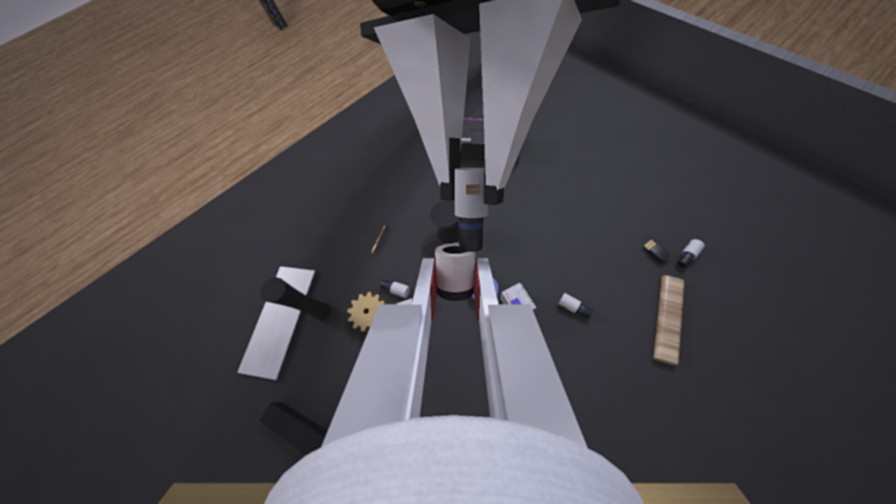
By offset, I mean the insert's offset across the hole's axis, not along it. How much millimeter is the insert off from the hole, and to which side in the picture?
8.3 mm to the right
